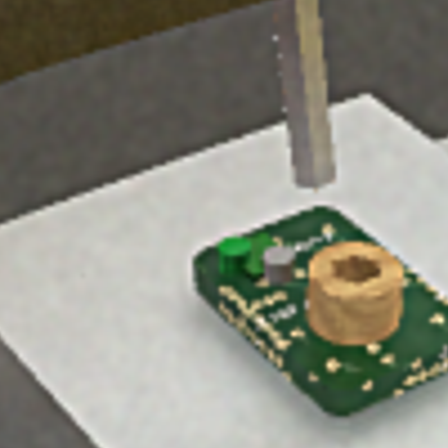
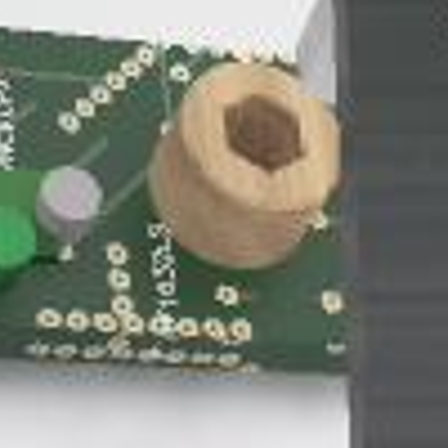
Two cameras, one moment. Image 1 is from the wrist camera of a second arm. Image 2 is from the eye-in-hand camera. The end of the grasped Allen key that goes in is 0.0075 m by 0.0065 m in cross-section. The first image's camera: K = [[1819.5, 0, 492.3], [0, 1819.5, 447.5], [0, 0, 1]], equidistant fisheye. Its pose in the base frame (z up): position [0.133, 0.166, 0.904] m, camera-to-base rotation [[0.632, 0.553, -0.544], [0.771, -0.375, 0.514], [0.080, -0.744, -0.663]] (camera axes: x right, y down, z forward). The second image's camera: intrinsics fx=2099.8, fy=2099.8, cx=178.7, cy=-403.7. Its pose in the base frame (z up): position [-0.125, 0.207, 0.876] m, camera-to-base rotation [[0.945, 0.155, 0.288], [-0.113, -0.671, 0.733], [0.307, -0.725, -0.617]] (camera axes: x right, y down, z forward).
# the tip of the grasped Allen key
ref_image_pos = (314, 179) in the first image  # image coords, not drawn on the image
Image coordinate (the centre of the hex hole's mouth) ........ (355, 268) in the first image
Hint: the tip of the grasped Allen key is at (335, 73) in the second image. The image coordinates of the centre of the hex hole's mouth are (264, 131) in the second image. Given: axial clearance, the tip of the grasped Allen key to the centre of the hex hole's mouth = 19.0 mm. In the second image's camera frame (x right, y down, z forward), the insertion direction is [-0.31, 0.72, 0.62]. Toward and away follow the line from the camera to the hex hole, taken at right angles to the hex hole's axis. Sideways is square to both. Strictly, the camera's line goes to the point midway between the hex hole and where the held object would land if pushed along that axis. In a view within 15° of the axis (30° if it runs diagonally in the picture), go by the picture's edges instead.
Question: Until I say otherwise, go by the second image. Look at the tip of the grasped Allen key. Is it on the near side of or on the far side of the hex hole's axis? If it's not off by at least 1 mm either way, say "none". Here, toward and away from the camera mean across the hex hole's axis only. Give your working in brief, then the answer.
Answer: The second image: leading end at (335, 73), hex hole at (264, 131)
The first image: leading end at (314, 179), hex hole at (355, 268)
Let g be the gap along the axis, d the offset away from the second image's camera, and s the offset to the right in the second image
s ≈ 2.6 mm
In the second image it looks 6.9 mm out along the axis: 0.65 g + 0.76 d - 0.01 s = 6.9
In the first image it looks -6.9 mm across the axis (right is positive): 1.0 d + 0.06 s = -6.9
Solving: g = 18.9 mm, d = -7.1 mm
Final answer: Near side
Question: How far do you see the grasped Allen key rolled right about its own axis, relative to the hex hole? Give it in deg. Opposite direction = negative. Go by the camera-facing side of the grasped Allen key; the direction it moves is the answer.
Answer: 0
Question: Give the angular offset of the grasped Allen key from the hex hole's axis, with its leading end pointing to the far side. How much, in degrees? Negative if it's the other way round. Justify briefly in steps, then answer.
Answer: If it were straight, the grasped Allen key would be seen about 42° from end-on
It's seen about 36° from end-on
Its rear end leans 42 - 36 = 6° to the near side, so its leading end points to the far side
Final answer: 6
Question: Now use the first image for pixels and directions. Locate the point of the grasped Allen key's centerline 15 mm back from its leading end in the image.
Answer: (305, 94)
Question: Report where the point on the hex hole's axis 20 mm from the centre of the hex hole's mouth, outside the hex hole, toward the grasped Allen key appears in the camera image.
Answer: (359, 165)
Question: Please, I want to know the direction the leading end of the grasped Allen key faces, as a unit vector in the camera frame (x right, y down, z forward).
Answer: [0.05, 0.78, 0.62]
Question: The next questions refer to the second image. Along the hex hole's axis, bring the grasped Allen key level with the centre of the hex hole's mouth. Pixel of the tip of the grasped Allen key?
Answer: (257, 202)
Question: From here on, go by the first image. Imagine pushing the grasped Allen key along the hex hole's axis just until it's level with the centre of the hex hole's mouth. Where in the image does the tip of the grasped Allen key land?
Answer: (312, 277)
